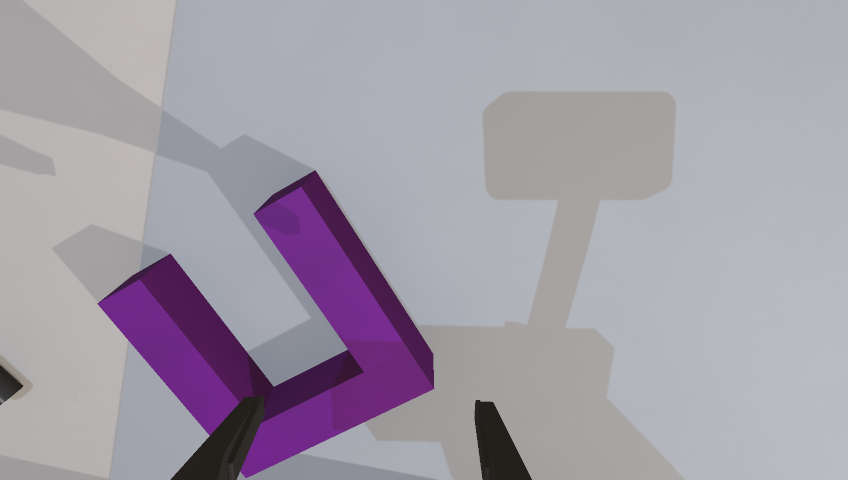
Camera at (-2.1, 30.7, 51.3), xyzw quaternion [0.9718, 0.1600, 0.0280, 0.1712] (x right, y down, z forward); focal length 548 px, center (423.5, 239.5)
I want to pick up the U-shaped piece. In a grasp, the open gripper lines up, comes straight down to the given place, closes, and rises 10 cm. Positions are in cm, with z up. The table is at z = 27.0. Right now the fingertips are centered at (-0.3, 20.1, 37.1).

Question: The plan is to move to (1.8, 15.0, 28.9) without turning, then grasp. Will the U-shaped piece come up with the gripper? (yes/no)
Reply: no
